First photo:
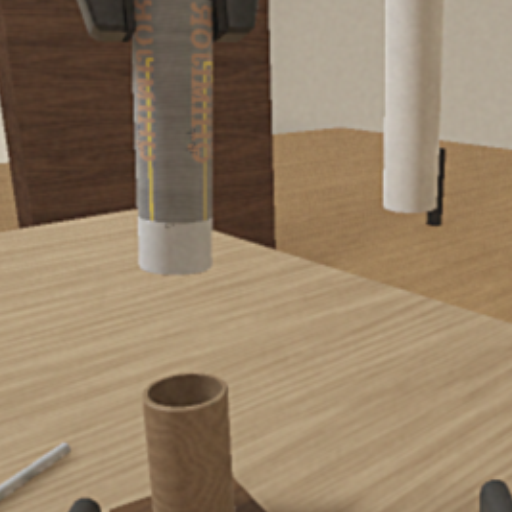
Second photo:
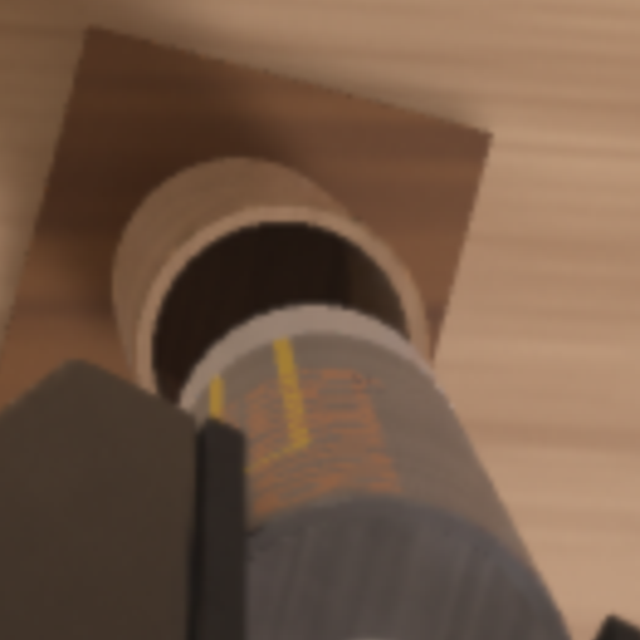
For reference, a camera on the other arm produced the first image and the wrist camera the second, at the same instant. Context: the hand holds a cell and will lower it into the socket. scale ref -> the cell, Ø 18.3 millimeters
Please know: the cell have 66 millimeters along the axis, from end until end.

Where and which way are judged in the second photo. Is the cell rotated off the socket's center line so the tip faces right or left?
Right

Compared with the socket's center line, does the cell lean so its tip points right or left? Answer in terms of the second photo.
Right

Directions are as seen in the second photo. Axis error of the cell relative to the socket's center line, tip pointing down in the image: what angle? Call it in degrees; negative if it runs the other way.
0

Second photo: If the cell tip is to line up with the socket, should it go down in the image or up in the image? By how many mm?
Up, 1.3 mm

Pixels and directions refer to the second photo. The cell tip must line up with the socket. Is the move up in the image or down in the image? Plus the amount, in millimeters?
Up, 1.3 mm

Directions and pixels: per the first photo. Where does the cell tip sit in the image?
(176, 266)

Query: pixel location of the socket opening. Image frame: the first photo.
(185, 389)

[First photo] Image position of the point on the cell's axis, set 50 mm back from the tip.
(172, 63)

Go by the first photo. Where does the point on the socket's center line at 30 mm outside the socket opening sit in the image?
(177, 285)

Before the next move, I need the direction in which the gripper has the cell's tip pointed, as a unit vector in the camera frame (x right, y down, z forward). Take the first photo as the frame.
[-0.06, 0.95, 0.30]

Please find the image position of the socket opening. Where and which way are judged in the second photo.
(281, 351)

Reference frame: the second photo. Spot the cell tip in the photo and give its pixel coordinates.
(313, 447)

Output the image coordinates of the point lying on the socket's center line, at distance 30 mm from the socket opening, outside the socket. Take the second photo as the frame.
(323, 415)

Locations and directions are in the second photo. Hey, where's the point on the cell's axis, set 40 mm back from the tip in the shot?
(342, 583)

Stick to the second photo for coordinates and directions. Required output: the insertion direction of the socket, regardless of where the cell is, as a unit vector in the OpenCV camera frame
[-0.09, -0.02, 1.00]

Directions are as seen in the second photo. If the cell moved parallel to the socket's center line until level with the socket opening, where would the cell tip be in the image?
(266, 367)

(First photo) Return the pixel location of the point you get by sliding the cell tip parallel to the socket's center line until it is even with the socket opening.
(185, 387)
